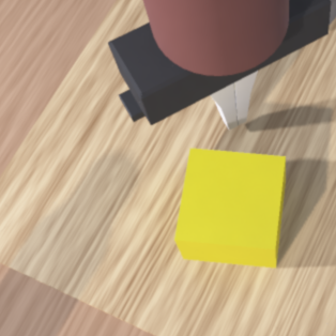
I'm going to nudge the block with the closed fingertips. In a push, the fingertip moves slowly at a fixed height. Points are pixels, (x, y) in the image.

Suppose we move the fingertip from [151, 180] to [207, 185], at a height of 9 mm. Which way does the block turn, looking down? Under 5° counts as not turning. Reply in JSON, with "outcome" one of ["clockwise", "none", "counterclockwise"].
{"outcome": "clockwise"}
